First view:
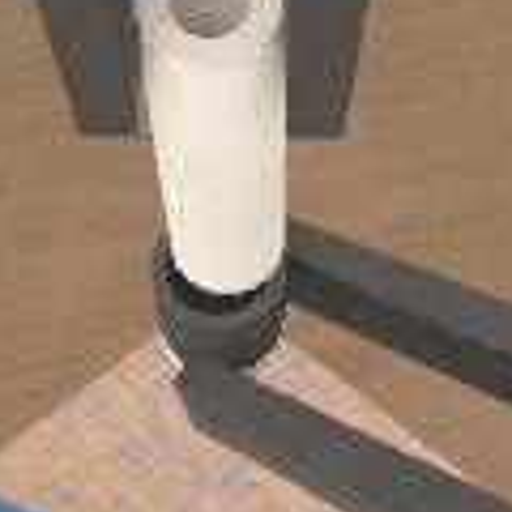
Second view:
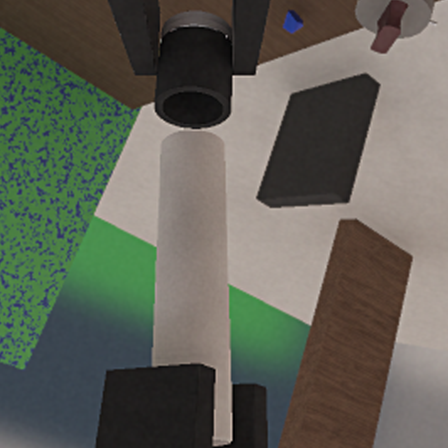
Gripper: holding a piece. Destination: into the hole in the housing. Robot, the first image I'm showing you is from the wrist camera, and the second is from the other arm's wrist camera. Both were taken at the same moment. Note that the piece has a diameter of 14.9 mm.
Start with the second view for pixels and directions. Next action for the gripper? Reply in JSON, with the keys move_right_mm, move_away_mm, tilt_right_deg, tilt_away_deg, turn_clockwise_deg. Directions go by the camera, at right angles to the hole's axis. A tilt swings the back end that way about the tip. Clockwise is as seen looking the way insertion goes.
{"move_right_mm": -0.6, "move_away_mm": 2.3, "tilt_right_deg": -3, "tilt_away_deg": 1, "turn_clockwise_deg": 0}
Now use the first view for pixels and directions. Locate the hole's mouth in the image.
(218, 265)
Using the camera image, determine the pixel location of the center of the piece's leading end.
(227, 240)
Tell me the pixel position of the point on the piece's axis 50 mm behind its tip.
(213, 61)
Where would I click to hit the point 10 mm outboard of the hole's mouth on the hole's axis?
(216, 235)
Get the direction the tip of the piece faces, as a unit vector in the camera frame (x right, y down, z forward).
[0.00, 0.37, 0.93]
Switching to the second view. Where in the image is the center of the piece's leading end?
(192, 146)
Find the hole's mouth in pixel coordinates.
(192, 108)
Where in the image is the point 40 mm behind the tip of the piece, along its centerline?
(191, 319)
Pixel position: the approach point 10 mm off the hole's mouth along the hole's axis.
(190, 143)
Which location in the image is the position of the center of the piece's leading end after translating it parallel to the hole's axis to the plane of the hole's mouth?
(195, 103)
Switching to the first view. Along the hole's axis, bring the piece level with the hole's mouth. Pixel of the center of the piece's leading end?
(229, 276)
